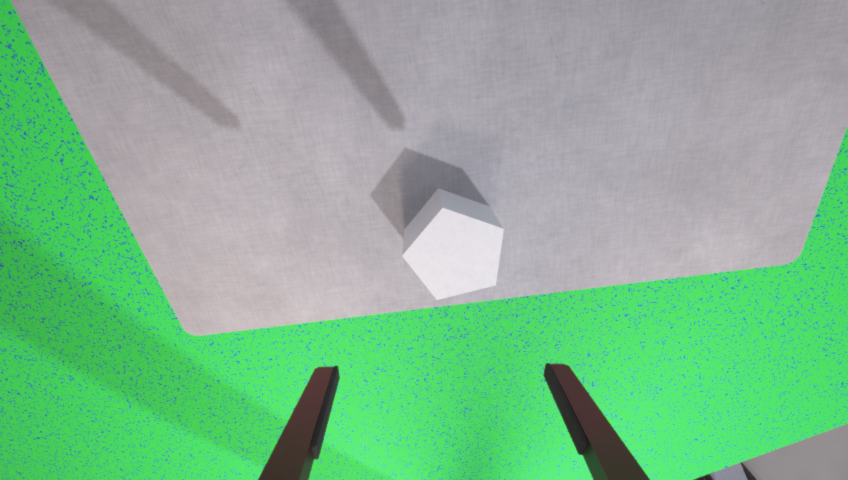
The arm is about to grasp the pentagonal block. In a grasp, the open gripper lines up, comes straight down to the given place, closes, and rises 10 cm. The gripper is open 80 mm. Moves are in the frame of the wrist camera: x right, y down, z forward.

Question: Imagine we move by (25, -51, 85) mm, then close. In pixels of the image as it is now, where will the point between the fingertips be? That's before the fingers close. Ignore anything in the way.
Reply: (474, 238)

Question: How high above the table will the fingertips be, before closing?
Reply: 21 mm

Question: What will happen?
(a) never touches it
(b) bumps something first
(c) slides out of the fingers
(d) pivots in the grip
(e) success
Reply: b

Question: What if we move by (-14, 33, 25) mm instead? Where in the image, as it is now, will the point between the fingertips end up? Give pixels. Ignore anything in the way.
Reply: (409, 420)

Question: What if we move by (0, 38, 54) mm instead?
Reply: (436, 401)

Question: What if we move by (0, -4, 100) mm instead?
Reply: (434, 308)
